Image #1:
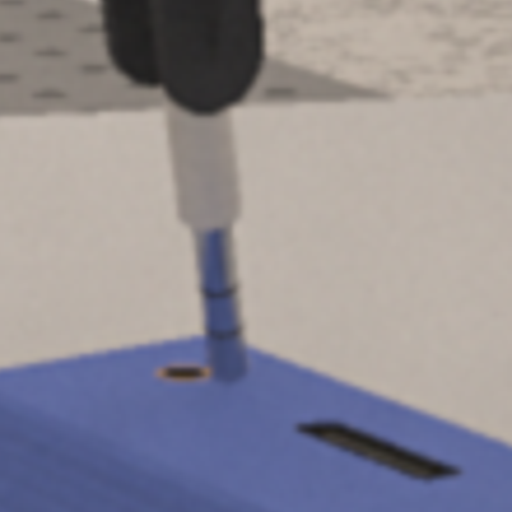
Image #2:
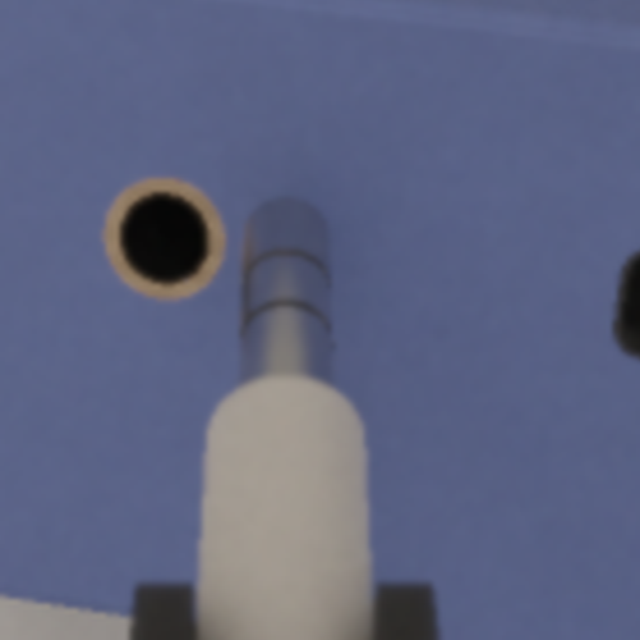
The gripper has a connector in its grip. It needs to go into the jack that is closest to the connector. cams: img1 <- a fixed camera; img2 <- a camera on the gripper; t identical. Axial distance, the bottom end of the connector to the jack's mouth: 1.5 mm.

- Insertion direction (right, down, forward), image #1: [0.02, 1.00, 0.09]
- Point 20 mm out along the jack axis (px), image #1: (182, 249)
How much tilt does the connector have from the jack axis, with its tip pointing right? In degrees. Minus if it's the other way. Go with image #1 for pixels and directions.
5
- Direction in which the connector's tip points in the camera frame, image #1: [0.14, 0.90, 0.41]
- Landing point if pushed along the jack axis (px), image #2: (290, 226)
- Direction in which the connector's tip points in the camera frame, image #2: [0.00, -0.56, 0.83]
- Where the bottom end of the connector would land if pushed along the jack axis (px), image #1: (229, 384)
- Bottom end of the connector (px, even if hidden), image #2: (286, 230)
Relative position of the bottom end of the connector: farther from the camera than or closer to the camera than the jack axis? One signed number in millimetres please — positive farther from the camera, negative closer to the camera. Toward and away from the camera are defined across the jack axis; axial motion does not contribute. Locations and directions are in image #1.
-7
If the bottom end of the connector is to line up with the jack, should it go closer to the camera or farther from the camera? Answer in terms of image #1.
Farther
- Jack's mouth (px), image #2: (164, 238)
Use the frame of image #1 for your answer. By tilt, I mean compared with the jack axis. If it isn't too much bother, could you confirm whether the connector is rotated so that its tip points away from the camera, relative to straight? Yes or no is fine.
Yes
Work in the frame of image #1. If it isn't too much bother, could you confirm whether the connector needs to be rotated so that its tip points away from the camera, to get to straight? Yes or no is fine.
No
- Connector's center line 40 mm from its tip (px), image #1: (203, 156)
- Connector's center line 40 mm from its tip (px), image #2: (285, 530)
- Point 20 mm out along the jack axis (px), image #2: (90, 295)
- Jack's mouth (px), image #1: (184, 373)
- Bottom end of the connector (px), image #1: (229, 375)
